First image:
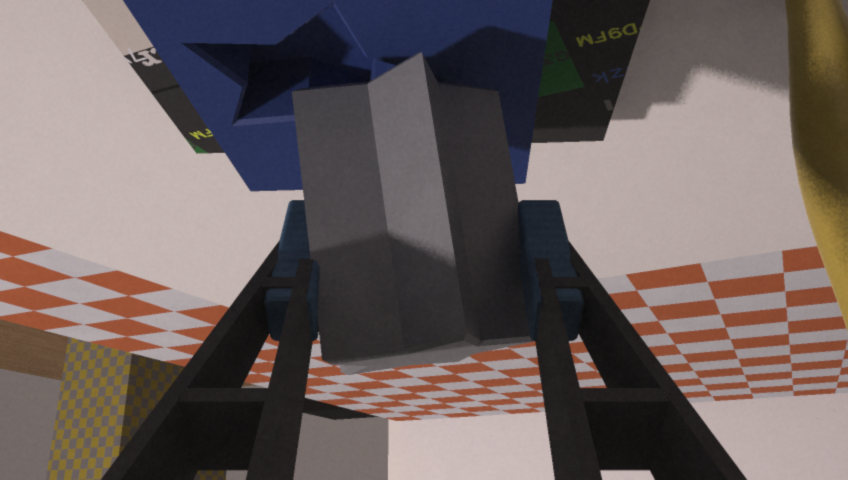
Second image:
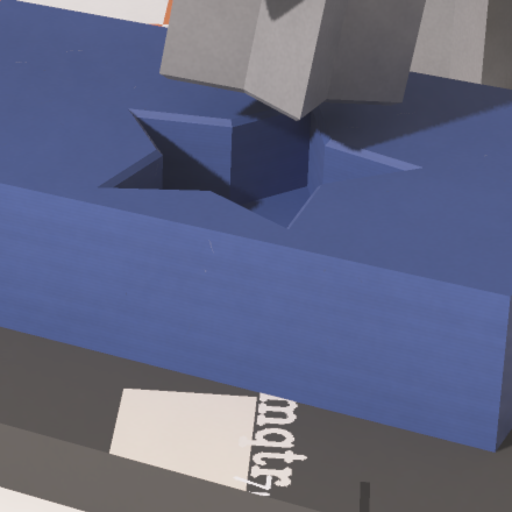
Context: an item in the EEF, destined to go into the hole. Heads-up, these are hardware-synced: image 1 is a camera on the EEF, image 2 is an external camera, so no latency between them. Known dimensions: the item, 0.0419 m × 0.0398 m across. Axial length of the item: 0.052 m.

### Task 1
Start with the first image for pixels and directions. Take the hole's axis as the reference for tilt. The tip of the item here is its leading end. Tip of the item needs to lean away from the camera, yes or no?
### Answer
Yes
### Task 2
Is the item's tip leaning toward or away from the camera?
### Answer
It's leaning toward the camera.
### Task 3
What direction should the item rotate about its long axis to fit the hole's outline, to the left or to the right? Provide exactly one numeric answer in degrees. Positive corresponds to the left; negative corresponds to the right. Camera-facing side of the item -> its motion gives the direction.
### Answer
2
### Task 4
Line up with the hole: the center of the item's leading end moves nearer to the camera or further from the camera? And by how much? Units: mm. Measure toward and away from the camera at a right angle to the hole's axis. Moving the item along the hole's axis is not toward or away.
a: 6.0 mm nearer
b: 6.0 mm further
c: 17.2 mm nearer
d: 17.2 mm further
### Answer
b
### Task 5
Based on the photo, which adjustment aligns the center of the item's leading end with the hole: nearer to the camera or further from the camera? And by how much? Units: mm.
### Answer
further, 6.0 mm
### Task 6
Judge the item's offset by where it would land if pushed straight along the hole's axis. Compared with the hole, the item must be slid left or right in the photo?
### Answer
Left
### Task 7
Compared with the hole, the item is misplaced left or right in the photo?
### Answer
Right
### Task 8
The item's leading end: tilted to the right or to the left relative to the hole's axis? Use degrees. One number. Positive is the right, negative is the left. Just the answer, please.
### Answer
-9
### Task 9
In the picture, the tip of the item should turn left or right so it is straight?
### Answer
right
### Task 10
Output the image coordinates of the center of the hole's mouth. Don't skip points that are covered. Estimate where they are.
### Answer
(314, 84)
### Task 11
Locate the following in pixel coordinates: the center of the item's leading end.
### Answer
(390, 102)
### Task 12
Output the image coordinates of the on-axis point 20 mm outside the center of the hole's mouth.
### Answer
(310, 170)
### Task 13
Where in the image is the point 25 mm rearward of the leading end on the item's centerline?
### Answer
(407, 219)
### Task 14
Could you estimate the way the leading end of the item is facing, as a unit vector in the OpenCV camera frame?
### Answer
[-0.14, -0.96, 0.24]
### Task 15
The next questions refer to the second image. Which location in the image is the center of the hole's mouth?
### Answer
(250, 155)
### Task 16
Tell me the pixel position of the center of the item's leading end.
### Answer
(272, 80)
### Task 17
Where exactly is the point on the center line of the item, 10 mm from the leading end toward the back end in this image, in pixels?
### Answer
(284, 24)
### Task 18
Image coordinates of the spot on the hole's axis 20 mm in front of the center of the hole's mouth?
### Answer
(254, 41)
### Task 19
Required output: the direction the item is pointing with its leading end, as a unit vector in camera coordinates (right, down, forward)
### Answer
[-0.15, 0.91, 0.39]
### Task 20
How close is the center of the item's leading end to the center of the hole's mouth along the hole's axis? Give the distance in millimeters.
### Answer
6.9 mm
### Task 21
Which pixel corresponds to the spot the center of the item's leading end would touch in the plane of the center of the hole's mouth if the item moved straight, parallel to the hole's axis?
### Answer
(271, 117)
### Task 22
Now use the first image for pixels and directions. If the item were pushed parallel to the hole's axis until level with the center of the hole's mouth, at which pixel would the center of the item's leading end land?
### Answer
(390, 73)
